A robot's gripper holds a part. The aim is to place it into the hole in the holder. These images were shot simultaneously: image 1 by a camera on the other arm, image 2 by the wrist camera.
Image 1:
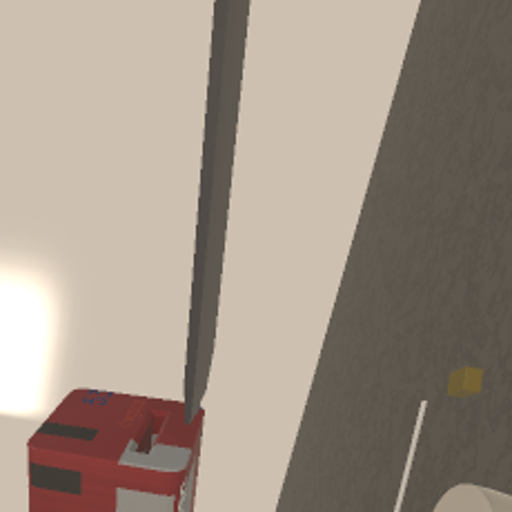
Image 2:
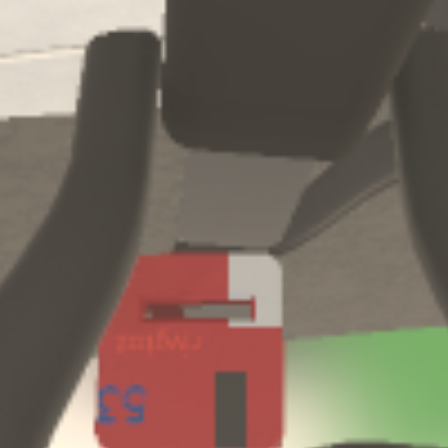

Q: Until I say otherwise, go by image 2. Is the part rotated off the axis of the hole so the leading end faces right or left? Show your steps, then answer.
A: Leading end at [226, 243]
50 mm back along its center line: [248, 159]
If it were straight, that would be at [217, 158]
The difference has a component of 30.7 px right
At about 7.82 px/mm, that's 30.7 / 7.82 = 3.9 mm
Its back end leans asin(3.9 / 50) = 4° that way, so its leading end points left
=> left

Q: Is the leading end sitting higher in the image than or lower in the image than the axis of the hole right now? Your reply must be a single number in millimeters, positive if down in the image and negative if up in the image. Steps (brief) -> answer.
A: Leading end at [226, 243], hole at [197, 308]
Gap along the axis ≈ 8.2 mm
Pushed straight in, it lands at [227, 253]
Its miss has a component of 54.8 px up in the image
Scale that way ≈ 6.42 px/mm
Offset = 54.8 / 6.42 = 8.5 mm
=> -8.5

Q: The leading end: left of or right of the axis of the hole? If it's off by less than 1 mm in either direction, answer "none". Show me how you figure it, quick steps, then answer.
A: Leading end at [226, 243], hole at [197, 308]
Gap along the axis ≈ 8.2 mm
Pushed straight in, it lands at [227, 253]
Its miss has a component of 28.6 px right
Scale that way ≈ 6.06 px/mm
Offset = 28.6 / 6.06 = 4.7 mm
=> right

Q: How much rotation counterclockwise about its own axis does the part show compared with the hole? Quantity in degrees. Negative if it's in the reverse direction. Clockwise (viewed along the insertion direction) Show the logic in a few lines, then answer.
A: Across its leading end, its midline runs from [186, 240] to [265, 246]
Matched to the hole, that would run from [186, 242] to [265, 243]
So it's rolled about 4° clockwise
=> -4

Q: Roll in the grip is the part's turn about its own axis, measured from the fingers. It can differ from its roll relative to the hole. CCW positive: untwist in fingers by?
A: +4°

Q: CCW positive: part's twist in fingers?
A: -4°

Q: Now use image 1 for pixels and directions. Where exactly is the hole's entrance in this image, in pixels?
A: [151, 430]

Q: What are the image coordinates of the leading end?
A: [196, 407]

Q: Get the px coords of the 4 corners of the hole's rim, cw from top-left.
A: [153, 411], [166, 412], [148, 451], [134, 449]

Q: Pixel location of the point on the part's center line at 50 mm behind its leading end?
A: [226, 80]

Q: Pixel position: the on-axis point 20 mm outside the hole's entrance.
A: [158, 328]

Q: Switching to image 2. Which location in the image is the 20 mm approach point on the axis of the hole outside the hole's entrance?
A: [191, 285]

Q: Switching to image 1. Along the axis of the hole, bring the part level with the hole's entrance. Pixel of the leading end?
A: [191, 448]

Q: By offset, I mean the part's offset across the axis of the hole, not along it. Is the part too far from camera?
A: No

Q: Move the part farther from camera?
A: Yes
